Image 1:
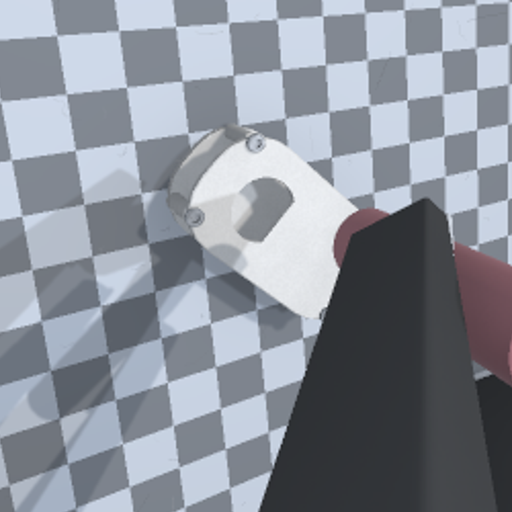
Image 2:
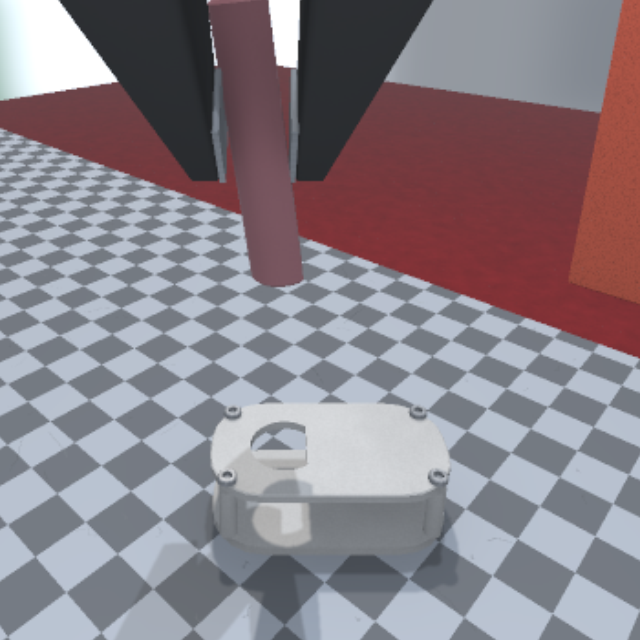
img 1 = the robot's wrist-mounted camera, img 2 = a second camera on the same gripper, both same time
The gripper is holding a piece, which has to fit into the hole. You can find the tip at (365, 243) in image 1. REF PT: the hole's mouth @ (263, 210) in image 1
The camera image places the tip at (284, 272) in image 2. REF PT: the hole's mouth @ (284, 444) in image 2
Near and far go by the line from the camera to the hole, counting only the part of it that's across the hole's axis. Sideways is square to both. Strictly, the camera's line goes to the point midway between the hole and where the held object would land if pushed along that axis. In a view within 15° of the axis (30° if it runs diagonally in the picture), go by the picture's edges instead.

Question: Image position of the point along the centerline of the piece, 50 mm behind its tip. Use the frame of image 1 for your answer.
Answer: (482, 306)
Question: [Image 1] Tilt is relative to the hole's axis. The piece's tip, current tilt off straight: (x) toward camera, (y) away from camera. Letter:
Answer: y
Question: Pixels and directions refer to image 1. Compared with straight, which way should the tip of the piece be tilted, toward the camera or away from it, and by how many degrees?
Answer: Toward the camera, 8°
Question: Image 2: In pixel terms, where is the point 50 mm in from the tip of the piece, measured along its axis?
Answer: (257, 86)
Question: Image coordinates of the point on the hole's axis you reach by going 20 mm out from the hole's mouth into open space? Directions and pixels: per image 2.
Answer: (285, 387)
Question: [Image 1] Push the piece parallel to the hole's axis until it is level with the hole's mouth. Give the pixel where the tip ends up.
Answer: (276, 191)
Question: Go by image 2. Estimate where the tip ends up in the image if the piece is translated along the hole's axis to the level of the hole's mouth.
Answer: (283, 429)
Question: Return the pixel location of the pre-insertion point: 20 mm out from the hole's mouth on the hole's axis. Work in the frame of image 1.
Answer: (292, 229)
